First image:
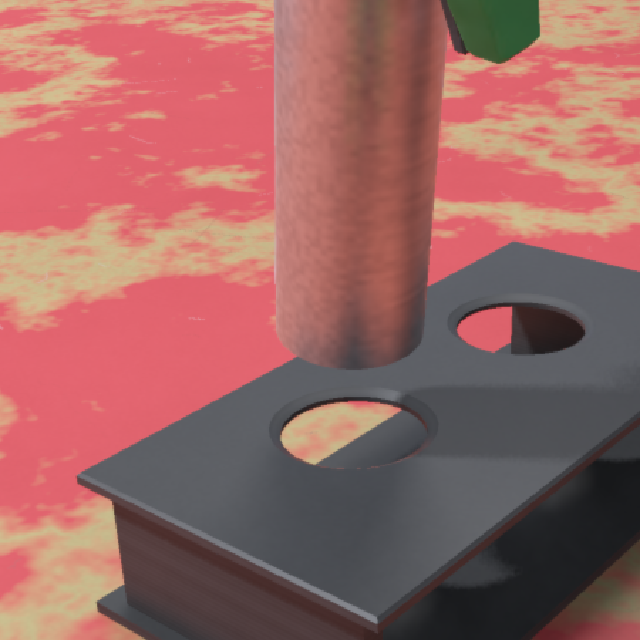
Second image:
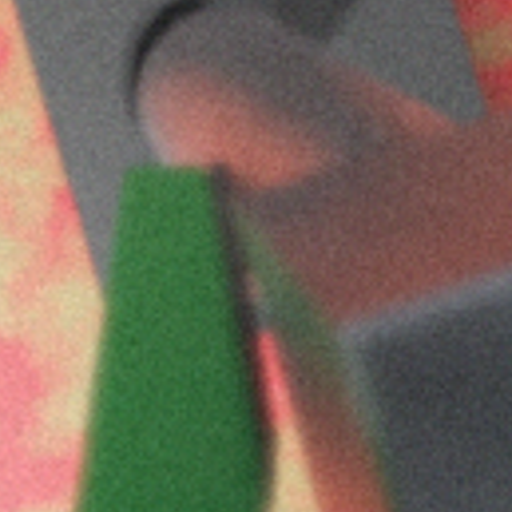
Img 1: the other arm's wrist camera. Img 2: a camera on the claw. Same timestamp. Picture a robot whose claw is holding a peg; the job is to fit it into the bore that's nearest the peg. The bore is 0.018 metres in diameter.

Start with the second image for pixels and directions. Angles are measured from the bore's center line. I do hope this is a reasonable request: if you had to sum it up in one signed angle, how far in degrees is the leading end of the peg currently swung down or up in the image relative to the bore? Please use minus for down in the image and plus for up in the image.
+1.6°

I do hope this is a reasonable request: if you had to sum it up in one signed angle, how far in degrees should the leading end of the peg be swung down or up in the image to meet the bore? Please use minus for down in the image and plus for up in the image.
-1.6°

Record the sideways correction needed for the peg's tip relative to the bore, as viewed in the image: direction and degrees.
Right, 8.8°

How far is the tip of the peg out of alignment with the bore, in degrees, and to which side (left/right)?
8.8 degrees, left
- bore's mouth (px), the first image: (353, 425)
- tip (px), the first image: (349, 327)
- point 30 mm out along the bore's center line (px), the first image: (345, 187)
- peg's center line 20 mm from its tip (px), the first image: (355, 169)
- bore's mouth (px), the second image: (217, 72)
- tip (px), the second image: (227, 96)
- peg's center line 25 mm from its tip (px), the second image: (302, 165)
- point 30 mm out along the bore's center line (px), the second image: (243, 133)
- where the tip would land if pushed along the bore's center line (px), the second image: (217, 73)
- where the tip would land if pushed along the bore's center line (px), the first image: (352, 425)

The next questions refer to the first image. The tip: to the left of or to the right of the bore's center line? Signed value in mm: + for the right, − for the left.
-0.1
